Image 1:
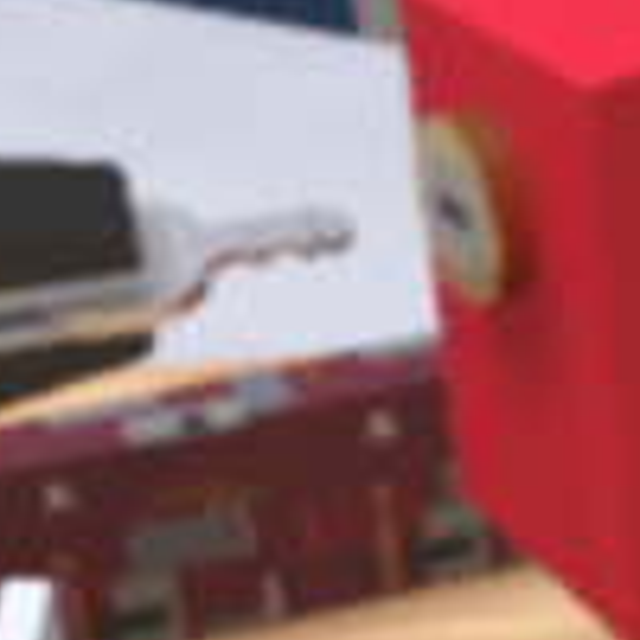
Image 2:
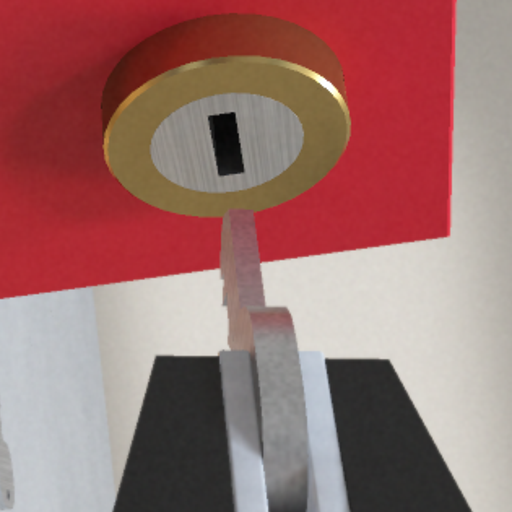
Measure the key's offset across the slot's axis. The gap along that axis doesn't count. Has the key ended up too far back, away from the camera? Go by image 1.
Yes
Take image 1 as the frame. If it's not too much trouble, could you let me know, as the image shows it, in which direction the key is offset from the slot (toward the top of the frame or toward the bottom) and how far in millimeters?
Toward the top of the frame, 1.2 mm
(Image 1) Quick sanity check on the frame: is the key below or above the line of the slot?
Above
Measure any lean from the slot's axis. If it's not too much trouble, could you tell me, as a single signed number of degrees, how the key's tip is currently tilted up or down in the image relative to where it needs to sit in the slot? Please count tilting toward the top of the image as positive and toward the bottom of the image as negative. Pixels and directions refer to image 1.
-7°
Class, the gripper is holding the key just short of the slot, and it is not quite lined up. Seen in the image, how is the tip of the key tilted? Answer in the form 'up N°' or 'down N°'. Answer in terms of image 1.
down 7°
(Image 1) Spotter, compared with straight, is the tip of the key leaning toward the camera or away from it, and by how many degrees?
Toward the camera, 13°
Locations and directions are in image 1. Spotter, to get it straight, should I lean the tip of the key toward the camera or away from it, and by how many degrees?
Away from the camera, 13°
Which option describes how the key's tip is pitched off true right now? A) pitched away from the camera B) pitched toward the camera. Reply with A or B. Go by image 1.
B
